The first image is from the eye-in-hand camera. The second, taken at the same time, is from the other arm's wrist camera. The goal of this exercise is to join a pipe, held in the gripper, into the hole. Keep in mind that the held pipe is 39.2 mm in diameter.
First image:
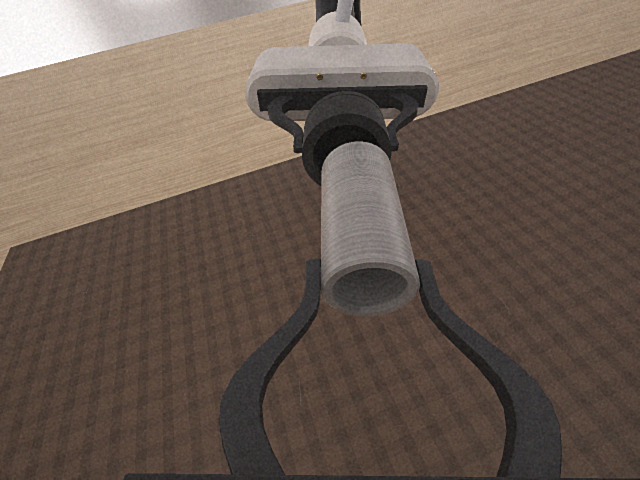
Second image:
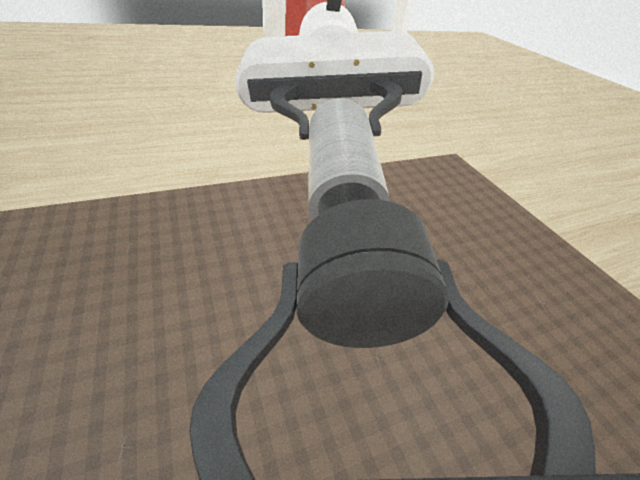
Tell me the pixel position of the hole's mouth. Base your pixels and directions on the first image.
[346, 156]
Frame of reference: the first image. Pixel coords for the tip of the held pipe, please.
[356, 172]
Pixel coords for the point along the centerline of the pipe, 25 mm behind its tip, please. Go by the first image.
[359, 200]
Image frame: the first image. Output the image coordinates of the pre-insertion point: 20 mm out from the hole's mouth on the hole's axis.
[348, 175]
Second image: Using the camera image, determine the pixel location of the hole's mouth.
[362, 249]
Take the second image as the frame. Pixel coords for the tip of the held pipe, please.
[349, 208]
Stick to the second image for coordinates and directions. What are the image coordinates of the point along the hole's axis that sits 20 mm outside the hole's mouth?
[357, 218]
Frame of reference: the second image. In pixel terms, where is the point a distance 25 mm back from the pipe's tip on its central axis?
[345, 178]
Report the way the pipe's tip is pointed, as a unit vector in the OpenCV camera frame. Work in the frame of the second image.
[0.02, 0.71, -0.70]
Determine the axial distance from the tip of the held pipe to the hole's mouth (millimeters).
23.1 mm
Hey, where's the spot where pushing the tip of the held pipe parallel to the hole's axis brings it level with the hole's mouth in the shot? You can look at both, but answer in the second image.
[353, 243]
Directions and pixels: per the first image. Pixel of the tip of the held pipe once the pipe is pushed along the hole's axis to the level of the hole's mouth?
[353, 151]
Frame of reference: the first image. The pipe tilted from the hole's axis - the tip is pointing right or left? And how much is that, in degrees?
0.0 deg
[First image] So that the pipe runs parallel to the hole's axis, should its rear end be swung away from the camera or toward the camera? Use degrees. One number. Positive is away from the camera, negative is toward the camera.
0.0
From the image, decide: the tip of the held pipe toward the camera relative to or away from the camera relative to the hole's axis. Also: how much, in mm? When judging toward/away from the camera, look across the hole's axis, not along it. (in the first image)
Toward, 3.3 mm
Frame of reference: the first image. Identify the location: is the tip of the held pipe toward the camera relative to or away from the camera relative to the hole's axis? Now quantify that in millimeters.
Toward, 3.3 mm
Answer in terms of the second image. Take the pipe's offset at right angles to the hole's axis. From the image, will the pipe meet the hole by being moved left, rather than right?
No
